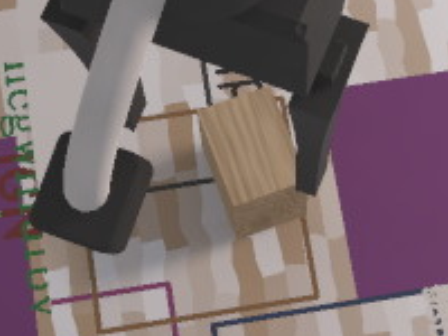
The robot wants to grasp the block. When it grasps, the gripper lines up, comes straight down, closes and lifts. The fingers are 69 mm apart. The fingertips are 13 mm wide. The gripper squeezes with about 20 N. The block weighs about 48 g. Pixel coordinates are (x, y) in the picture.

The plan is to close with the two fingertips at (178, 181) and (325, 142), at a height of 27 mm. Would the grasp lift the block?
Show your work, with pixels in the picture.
Way in: clear.
The fingers overlap it by 22 mm from their tips.
Width at the pads: 35 mm
Once gripped, the pads press on it about 5° from head-on.
Weight: about 48 g
Center of mass: (253, 164), 1 mm horizontally from the middle of where it's gripped
The pads can hold that.
Answer: Yes.
